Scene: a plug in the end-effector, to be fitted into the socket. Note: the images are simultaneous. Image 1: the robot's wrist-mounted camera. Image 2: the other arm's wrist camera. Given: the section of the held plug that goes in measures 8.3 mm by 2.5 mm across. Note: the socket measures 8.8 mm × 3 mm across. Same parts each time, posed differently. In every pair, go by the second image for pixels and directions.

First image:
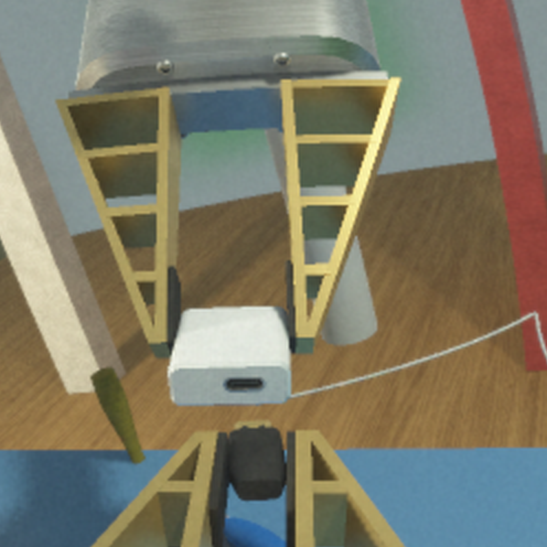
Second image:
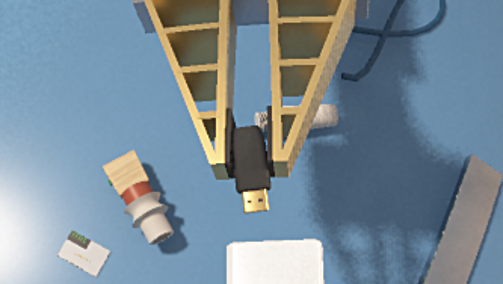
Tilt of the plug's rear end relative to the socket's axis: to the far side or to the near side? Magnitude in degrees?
10 degrees to the near side
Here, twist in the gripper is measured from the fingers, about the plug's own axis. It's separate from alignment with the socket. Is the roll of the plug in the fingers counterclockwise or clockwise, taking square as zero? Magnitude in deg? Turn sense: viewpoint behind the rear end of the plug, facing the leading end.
1 degree counterclockwise
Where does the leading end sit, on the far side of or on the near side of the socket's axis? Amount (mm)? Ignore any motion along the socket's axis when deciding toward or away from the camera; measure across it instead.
3 mm to the far side
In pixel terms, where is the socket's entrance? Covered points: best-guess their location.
(263, 245)

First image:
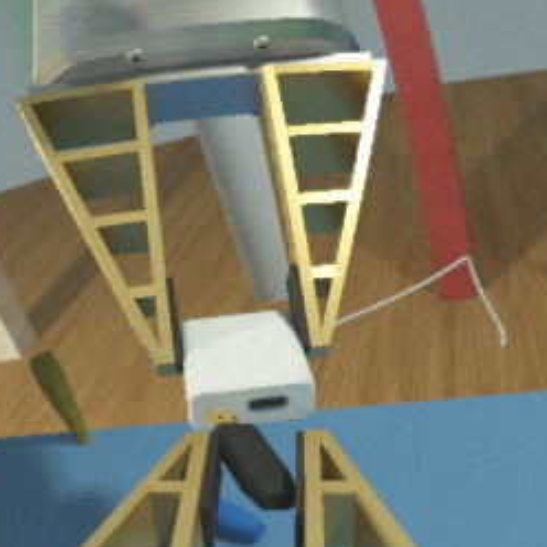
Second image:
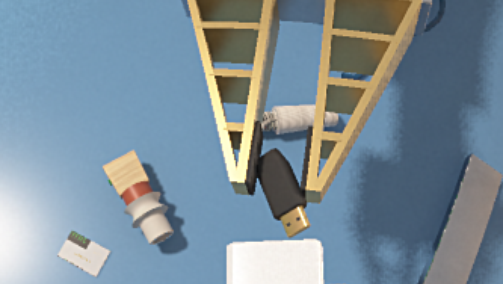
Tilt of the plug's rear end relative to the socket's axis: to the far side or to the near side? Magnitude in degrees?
4 degrees to the far side
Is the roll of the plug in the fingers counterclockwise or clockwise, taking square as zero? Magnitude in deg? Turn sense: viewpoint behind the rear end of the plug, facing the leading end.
29 degrees clockwise
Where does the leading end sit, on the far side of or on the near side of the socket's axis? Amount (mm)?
2 mm to the near side
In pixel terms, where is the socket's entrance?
(263, 245)

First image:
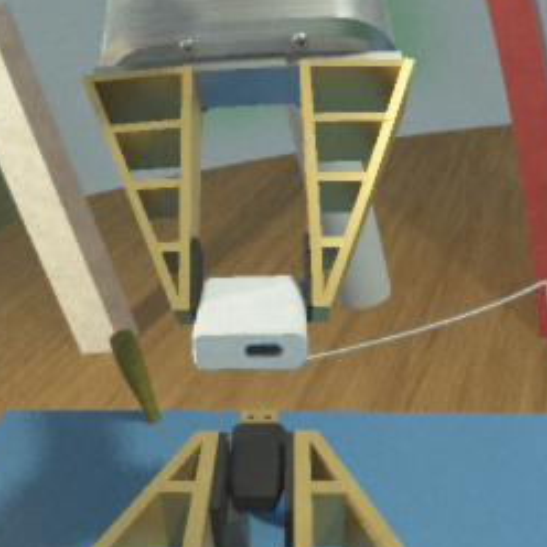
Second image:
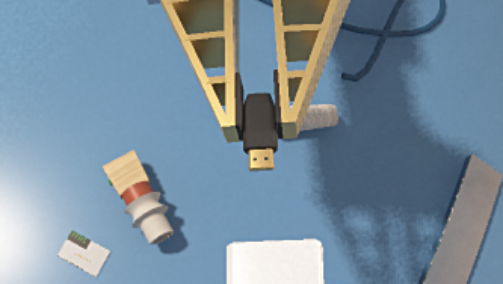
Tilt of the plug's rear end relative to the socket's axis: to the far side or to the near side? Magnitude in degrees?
0 degrees
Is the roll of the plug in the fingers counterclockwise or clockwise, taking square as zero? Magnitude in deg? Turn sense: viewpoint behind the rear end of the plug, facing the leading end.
0 degrees
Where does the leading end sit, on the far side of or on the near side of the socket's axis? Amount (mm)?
0 mm
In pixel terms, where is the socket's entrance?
(263, 245)

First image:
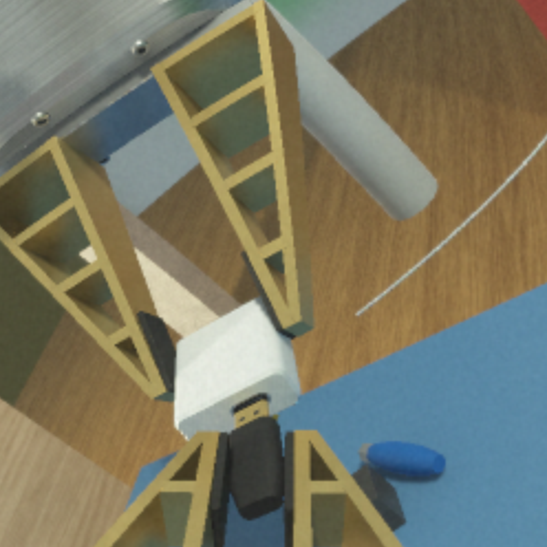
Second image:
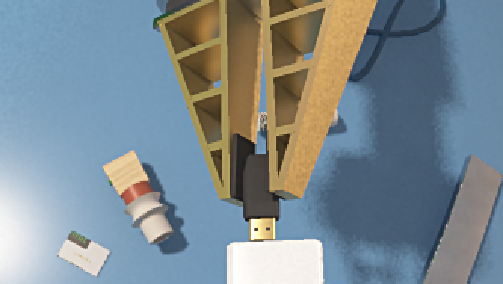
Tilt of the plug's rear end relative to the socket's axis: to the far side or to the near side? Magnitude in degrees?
0 degrees
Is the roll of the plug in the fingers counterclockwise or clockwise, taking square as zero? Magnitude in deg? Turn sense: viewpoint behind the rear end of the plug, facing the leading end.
28 degrees counterclockwise
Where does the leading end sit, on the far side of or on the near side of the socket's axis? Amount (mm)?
0 mm
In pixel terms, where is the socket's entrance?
(263, 245)

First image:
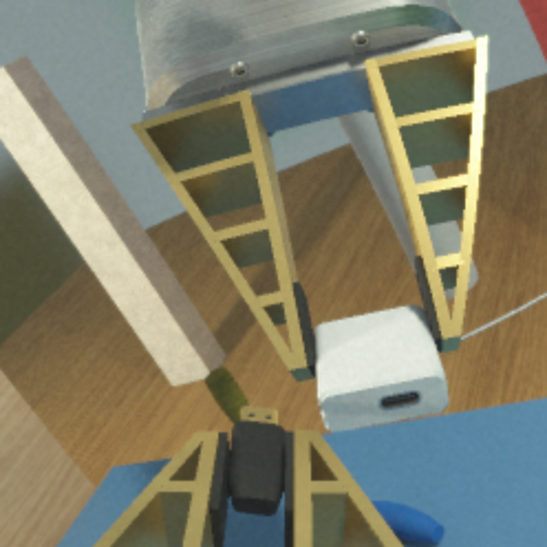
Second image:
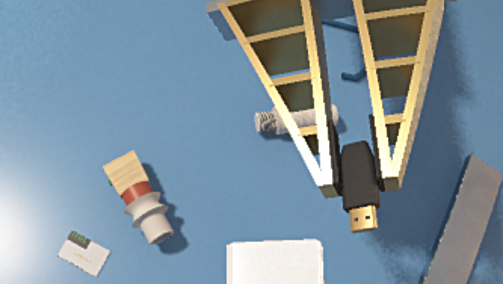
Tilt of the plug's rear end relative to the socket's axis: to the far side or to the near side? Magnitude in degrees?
2 degrees to the far side
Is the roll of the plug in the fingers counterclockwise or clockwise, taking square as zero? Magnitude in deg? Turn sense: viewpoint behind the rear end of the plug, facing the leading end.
10 degrees clockwise
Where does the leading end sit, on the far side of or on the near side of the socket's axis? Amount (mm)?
5 mm to the near side
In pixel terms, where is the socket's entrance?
(263, 245)
